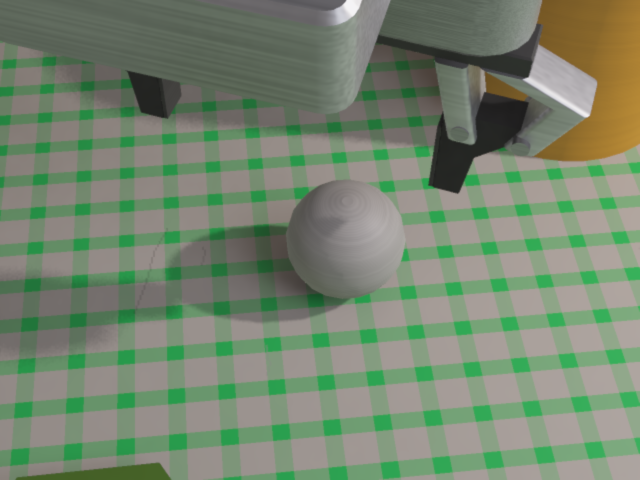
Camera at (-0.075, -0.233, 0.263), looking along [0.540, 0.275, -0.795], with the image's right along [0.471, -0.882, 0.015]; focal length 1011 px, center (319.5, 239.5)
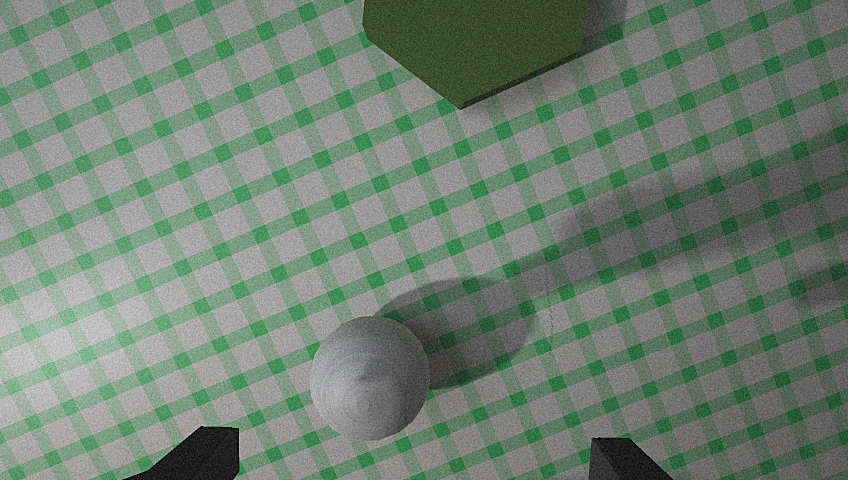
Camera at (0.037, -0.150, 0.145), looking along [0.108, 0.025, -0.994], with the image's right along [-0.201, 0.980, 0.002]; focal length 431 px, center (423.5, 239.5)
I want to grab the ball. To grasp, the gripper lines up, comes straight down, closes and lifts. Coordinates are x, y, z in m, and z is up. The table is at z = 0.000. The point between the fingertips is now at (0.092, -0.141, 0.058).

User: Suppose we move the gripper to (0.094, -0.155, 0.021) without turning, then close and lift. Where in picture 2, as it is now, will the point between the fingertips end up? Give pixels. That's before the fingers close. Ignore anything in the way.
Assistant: (370, 376)

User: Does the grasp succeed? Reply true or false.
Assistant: true

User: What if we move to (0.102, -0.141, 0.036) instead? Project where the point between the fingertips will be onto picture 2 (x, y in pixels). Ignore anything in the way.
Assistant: (409, 437)

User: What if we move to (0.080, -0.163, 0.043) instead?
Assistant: (335, 351)

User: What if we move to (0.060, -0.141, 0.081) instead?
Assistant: (453, 352)

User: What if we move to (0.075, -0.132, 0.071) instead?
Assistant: (479, 420)

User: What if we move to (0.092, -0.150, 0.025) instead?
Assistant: (386, 378)
